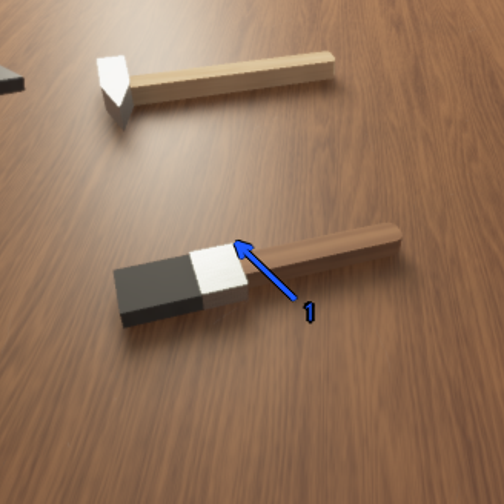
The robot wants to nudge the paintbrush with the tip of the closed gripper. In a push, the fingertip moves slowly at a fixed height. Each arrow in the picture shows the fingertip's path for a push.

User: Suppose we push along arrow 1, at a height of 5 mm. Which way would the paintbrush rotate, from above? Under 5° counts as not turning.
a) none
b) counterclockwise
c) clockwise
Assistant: b
